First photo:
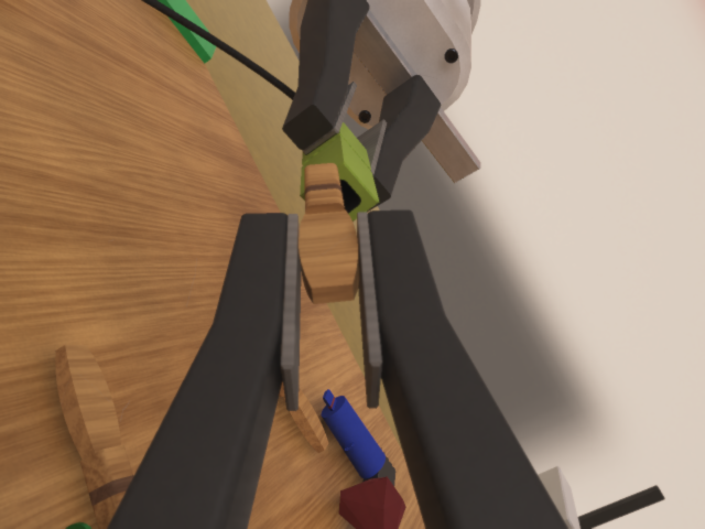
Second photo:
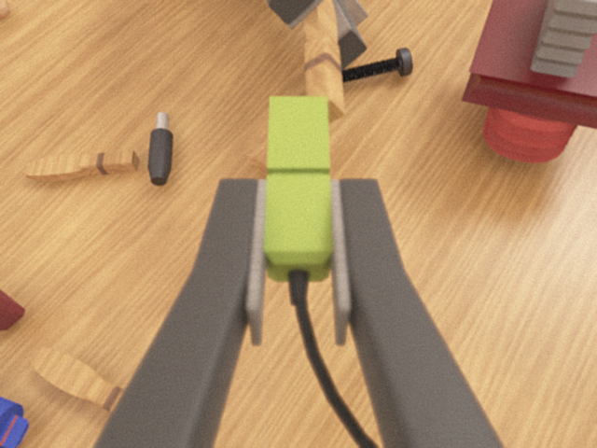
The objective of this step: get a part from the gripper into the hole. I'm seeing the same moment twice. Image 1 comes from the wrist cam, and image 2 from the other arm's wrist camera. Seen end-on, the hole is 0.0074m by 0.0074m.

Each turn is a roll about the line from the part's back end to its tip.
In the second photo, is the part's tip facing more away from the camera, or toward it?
Toward
